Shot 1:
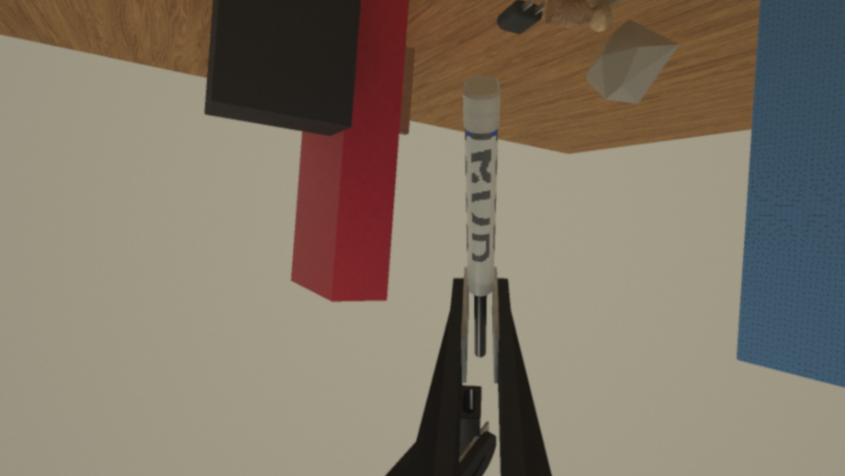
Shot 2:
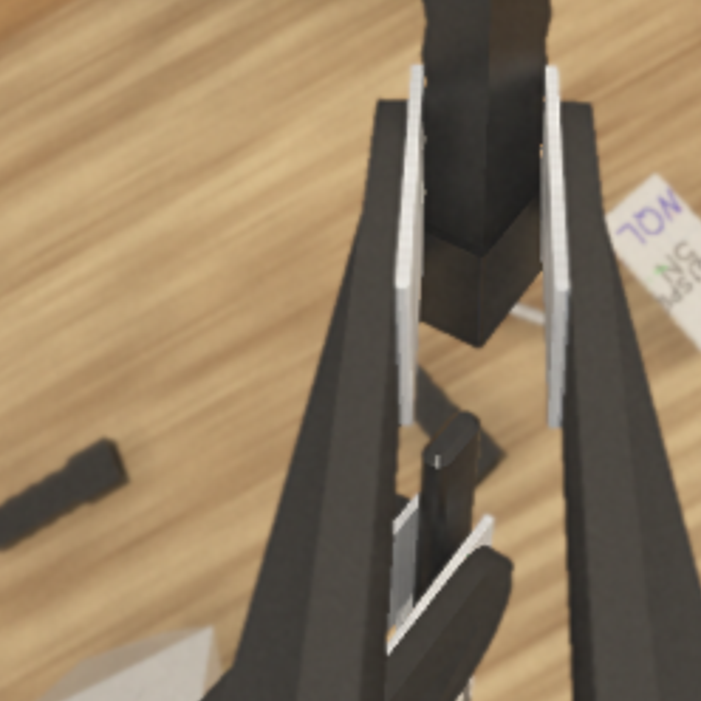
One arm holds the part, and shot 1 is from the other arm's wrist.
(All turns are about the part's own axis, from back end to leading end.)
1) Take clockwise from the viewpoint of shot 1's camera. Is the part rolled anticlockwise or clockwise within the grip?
Anticlockwise

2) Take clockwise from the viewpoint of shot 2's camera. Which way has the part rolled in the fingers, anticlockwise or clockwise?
Clockwise

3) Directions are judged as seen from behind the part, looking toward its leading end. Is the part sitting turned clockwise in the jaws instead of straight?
Yes
